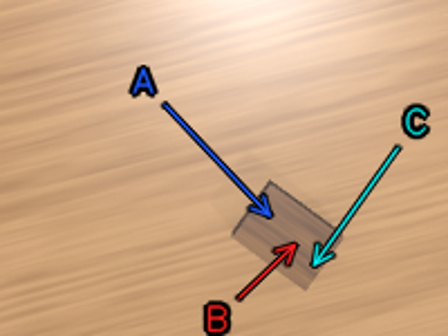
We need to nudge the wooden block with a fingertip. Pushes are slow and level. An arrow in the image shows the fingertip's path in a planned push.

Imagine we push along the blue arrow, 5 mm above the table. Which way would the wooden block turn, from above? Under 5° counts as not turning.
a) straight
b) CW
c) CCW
a
